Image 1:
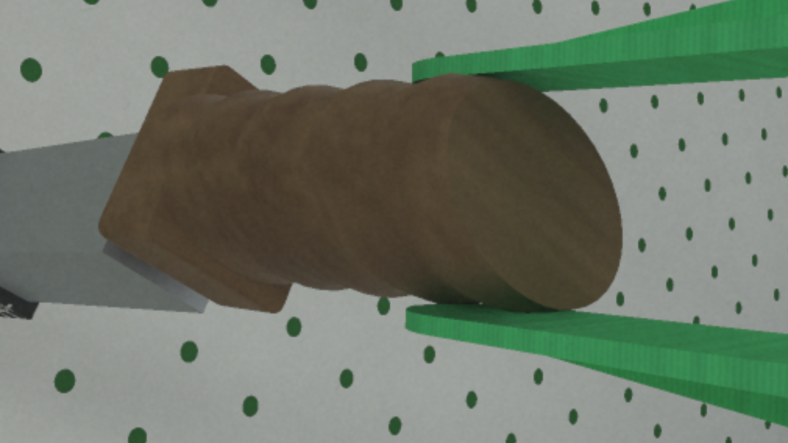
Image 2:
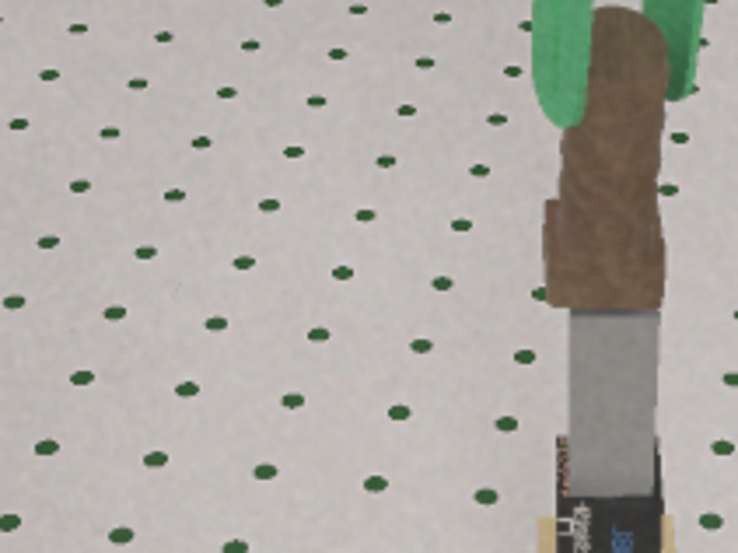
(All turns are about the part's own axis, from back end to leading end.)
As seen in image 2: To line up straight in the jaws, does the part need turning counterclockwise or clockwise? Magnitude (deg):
Counterclockwise, 27 degrees
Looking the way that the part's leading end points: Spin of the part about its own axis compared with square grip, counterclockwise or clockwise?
Clockwise
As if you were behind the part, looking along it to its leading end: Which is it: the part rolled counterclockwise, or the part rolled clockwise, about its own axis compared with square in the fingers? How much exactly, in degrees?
Clockwise, 27 degrees
